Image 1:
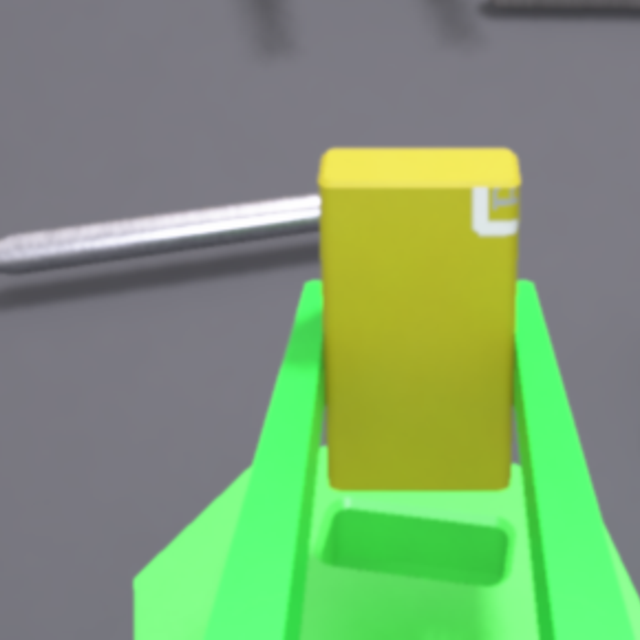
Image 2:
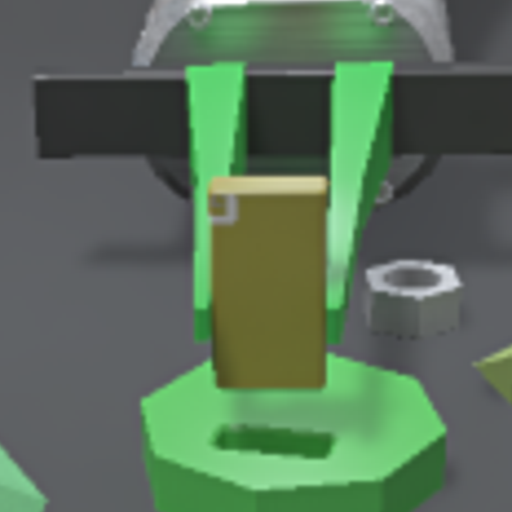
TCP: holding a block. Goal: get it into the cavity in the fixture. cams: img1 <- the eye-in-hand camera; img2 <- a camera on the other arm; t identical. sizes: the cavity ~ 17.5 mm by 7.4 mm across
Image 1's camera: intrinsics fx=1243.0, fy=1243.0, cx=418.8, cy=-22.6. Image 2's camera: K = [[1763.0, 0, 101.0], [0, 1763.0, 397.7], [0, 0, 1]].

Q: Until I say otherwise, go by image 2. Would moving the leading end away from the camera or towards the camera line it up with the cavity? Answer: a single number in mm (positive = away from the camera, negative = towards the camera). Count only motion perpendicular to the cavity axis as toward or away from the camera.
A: -1

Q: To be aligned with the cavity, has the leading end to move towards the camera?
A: yes

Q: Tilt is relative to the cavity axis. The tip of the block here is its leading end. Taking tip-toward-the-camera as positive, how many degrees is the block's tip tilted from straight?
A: -2 degrees

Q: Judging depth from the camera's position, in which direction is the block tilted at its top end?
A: Toward the camera's position

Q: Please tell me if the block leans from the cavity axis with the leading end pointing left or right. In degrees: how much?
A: 0°

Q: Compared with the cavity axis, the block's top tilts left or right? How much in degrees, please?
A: 0°

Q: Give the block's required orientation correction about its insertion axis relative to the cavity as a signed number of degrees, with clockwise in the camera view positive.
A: 10°
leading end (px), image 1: [419, 470]
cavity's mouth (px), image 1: [415, 540]
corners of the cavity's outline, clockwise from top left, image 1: [335, 500], [510, 522], [502, 583], [317, 558]
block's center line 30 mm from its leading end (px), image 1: [419, 180]
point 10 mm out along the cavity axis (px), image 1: [414, 457]
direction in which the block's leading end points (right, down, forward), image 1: [0.00, 0.94, 0.33]
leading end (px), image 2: [270, 381]
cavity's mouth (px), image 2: [272, 440]
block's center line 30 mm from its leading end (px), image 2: [268, 193]
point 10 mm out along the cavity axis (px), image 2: [272, 381]
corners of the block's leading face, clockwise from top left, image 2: [218, 372], [323, 373], [323, 390], [216, 389]
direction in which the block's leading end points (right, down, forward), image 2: [0.05, 0.88, 0.47]
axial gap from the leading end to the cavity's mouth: 9 mm
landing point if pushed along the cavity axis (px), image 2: [270, 437]
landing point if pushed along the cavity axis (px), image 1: [419, 548]
